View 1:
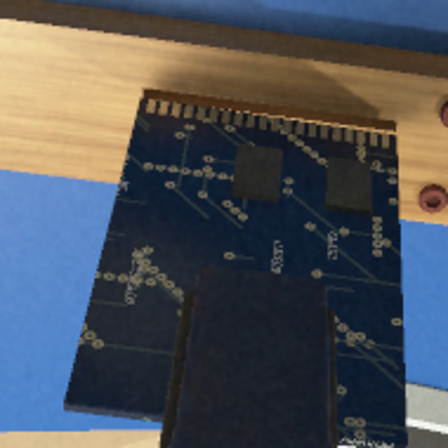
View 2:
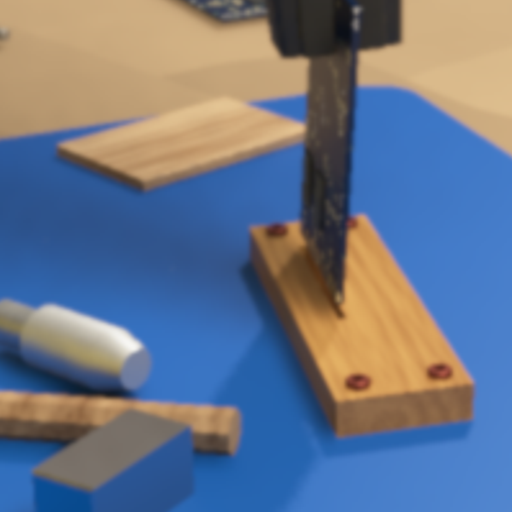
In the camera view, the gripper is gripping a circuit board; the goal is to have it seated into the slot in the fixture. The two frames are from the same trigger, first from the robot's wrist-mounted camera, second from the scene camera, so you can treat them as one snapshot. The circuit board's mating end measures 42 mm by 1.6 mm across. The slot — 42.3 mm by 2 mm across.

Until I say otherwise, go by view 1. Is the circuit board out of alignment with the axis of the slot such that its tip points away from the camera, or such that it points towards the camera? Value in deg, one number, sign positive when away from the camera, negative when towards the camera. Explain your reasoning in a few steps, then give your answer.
If it were straight, the circuit board would be seen about 30° from end-on
It's seen about 34° from end-on
Its tail end leans 34 - 30 = 4° away from the camera, so its tip points towards the camera
Final answer: -4
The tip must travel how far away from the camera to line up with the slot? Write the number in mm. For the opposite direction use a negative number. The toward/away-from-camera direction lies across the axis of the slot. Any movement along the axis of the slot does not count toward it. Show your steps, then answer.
View 1: tip at (269, 119), slot at (270, 109)
View 2: tip at (320, 266), slot at (321, 280)
Let g be the gap along the axis, d the offset away from view 1's camera, and s the offset to the right in view 1
s ≈ 0.0 mm
In view 1 it looks 1.6 mm out along the axis: 0.49 g + 0.87 d = 1.6
In view 2 it looks 3.1 mm out along the axis: 0.92 g + 0.09 d + 0.38 s = 3.1
Solving: g = 3.4 mm, d = -0.1 mm
Final answer: 0.1
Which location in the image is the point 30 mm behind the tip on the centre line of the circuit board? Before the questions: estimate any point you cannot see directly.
(256, 240)
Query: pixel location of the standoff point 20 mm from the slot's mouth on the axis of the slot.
(264, 177)
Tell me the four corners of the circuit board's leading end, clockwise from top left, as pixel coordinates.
(142, 96), (395, 134), (393, 142), (141, 105)
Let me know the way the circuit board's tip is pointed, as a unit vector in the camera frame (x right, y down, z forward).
[0.05, -0.76, 0.65]
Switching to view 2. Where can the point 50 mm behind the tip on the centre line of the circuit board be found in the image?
(332, 49)
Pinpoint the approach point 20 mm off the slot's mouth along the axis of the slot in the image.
(320, 196)
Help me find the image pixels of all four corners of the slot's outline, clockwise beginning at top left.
(297, 245), (306, 244), (347, 318), (338, 319)
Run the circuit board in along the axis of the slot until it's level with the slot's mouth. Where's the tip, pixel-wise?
(320, 280)
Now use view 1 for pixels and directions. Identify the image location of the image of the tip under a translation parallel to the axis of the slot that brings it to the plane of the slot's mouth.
(270, 109)
